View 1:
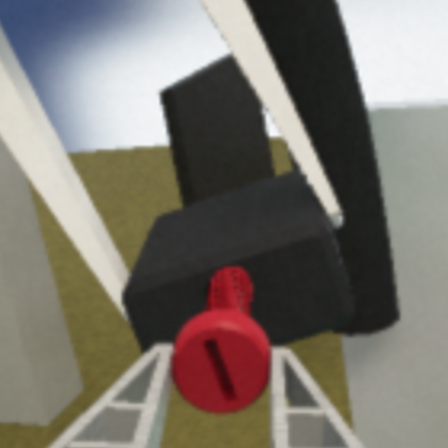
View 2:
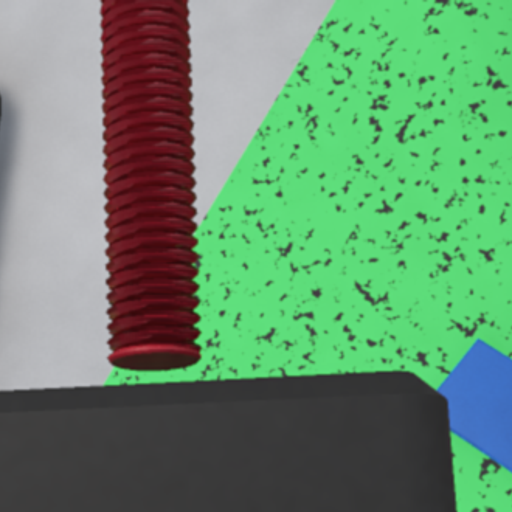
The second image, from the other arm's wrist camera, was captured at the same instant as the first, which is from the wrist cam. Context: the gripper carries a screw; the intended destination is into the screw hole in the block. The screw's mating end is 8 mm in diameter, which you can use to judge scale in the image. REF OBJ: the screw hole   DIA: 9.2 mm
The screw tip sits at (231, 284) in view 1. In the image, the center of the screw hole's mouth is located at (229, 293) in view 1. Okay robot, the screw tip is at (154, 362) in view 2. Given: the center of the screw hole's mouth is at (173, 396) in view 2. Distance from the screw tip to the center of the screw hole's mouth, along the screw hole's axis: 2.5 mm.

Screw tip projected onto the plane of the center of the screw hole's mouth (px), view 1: (231, 281)
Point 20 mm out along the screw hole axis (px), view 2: (165, 171)
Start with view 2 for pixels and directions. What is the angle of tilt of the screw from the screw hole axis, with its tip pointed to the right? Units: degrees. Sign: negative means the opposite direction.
0
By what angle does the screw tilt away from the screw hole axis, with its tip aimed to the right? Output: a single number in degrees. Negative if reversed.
0
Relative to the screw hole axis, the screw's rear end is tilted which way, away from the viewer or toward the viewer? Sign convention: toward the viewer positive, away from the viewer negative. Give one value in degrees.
+1
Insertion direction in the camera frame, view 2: [0.01, 0.98, -0.21]
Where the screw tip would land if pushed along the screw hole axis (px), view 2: (155, 392)
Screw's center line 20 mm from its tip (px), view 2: (148, 134)
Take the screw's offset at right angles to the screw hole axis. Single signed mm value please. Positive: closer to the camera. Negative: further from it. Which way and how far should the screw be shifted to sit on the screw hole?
-2.1
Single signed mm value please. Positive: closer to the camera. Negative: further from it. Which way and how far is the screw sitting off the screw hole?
2.1
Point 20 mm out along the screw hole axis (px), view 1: (225, 326)
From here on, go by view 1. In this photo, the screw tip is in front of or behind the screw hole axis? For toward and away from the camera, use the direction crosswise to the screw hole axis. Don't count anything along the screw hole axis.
In front
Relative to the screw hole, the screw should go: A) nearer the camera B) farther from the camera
B
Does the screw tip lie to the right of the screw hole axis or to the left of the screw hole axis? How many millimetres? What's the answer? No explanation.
0.2 mm right
